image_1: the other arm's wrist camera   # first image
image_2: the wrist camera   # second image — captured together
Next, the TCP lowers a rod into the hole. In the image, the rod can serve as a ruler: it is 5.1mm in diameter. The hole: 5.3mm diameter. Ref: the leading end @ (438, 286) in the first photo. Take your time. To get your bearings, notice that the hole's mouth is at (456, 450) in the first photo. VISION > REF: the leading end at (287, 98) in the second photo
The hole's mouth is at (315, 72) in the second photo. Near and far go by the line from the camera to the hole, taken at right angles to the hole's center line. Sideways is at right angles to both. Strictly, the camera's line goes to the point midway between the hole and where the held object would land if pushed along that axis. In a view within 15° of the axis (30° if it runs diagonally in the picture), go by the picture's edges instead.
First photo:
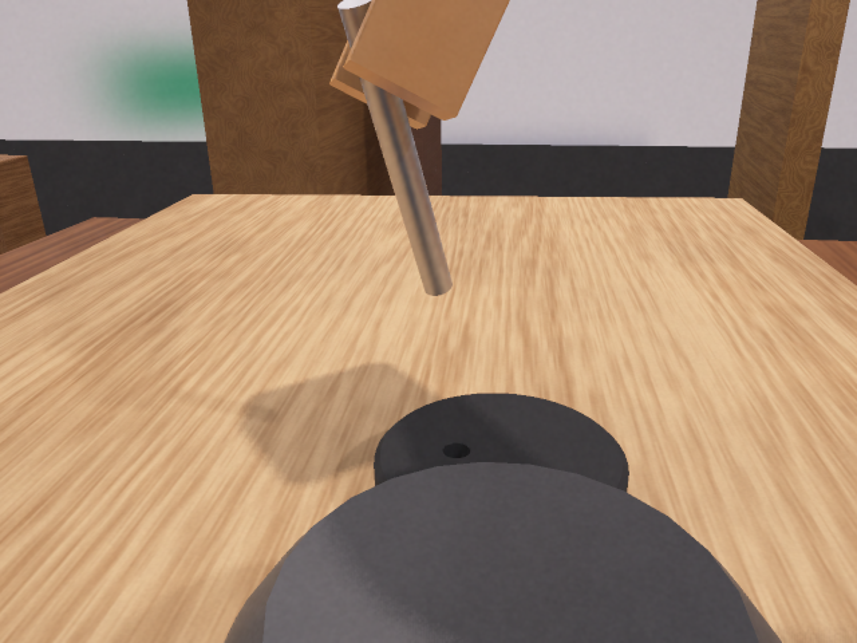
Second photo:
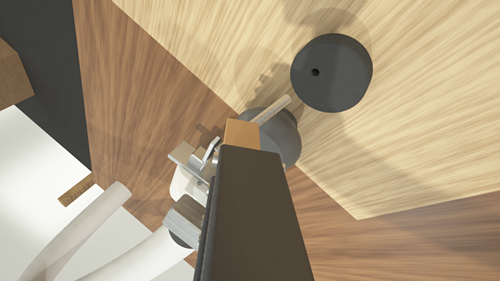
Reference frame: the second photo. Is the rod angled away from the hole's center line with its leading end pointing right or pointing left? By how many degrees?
Right, 11.8°
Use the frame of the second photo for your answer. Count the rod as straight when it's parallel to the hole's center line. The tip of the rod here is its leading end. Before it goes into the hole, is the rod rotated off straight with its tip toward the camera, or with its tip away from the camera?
It's rotated with its tip toward the camera.
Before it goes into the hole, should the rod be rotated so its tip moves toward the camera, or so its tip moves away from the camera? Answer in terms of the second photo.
It should be rotated so its tip moves away from the camera.
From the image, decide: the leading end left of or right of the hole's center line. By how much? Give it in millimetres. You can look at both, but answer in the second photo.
Left, 3.0 mm
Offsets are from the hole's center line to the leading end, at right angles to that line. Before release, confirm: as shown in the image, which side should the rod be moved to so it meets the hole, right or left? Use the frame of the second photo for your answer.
Right
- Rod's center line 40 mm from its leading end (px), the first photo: (374, 63)
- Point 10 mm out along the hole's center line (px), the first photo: (456, 404)
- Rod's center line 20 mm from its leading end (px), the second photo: (260, 119)
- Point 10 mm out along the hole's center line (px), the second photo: (309, 79)
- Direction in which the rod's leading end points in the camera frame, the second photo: [0.74, -0.59, 0.31]
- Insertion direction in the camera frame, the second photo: [0.51, -0.61, 0.60]
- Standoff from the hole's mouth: 34.1 mm
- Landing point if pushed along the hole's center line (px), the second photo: (310, 70)
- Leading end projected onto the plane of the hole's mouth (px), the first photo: (440, 452)
